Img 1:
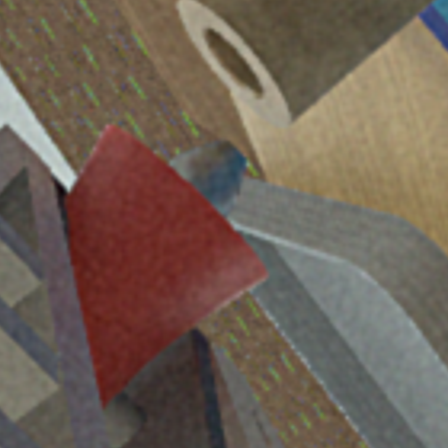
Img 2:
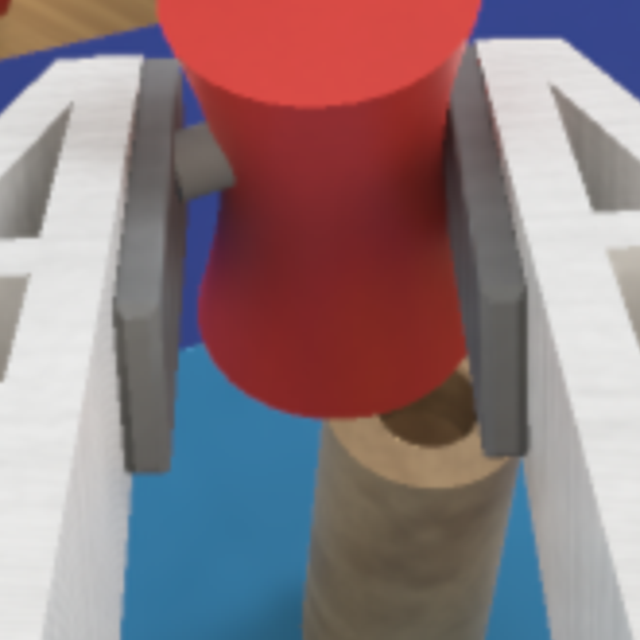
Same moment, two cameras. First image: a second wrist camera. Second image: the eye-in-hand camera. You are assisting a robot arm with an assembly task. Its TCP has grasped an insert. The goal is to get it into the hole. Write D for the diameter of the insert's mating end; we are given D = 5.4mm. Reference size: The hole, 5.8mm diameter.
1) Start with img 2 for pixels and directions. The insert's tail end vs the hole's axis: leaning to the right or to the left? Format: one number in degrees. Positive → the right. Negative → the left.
-6

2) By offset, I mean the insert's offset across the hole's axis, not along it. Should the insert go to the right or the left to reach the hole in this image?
The right

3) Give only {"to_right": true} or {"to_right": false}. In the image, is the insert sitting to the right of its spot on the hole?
{"to_right": false}

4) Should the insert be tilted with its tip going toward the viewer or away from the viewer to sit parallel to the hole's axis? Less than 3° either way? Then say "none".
none

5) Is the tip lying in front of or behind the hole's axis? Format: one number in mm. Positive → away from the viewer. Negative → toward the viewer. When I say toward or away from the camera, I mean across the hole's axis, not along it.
-0.7
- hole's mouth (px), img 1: (233, 63)
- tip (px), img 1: (235, 150)
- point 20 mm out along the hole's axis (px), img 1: (6, 253)
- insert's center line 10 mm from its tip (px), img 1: (134, 256)
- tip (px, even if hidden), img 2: (343, 359)
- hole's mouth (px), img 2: (427, 400)
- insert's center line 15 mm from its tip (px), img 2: (331, 171)
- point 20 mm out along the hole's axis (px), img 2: (464, 152)
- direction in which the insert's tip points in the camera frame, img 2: [0.05, 0.75, 0.66]
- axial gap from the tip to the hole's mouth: 3.4 mm
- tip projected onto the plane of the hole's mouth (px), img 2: (339, 398)
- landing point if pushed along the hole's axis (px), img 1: (272, 118)
